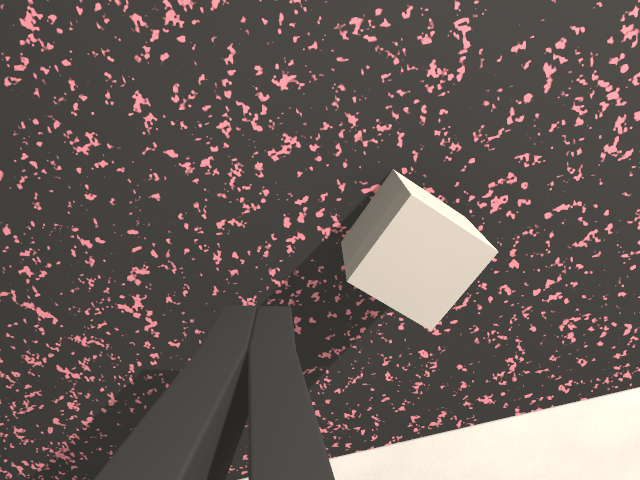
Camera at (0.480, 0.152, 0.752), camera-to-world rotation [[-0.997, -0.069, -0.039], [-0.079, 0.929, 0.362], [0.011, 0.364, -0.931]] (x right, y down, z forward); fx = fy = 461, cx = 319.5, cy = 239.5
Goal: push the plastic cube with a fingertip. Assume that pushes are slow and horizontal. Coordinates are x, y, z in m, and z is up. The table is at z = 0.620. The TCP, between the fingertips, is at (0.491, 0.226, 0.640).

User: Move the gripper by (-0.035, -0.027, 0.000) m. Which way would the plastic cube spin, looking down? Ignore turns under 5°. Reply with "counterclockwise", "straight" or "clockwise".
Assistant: clockwise

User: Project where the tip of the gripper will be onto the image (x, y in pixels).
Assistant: (394, 259)

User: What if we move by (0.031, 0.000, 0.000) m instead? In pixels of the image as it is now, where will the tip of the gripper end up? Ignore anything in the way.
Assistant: (147, 330)

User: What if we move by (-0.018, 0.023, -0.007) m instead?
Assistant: (316, 390)
